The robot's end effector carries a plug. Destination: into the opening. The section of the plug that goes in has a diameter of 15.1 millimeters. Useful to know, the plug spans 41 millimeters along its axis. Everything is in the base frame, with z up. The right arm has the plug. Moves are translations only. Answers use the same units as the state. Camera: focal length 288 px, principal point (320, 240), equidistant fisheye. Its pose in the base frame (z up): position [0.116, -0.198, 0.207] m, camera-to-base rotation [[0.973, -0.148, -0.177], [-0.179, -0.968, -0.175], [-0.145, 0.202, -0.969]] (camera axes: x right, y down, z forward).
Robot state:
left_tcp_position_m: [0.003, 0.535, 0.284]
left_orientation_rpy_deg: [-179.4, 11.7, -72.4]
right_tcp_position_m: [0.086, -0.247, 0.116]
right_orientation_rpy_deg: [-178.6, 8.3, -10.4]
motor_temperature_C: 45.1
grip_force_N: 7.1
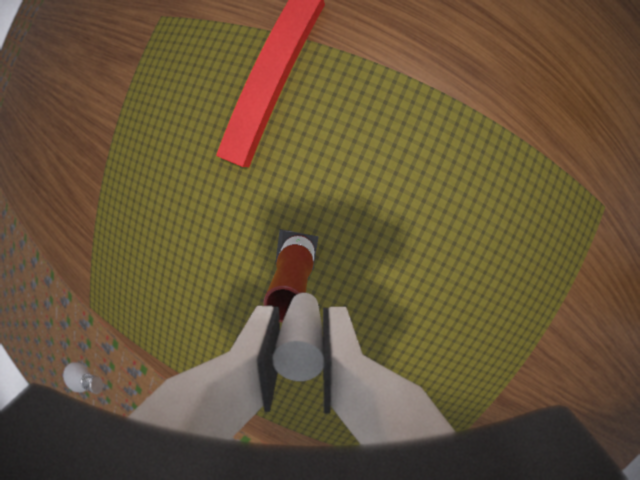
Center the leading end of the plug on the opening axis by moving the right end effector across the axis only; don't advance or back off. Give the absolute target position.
[0.077, -0.246, 0.117]
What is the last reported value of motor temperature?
45.1 C
